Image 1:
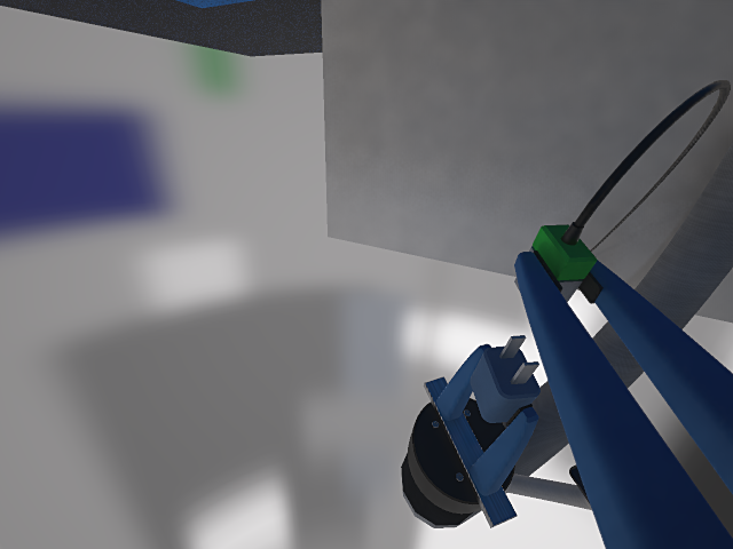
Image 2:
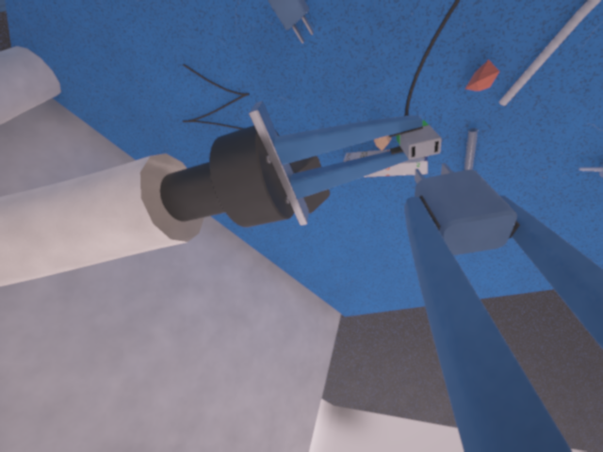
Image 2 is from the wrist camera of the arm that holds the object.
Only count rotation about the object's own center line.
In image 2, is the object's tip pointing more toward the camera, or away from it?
Away
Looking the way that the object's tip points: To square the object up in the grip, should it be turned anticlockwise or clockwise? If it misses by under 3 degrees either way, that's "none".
Clockwise
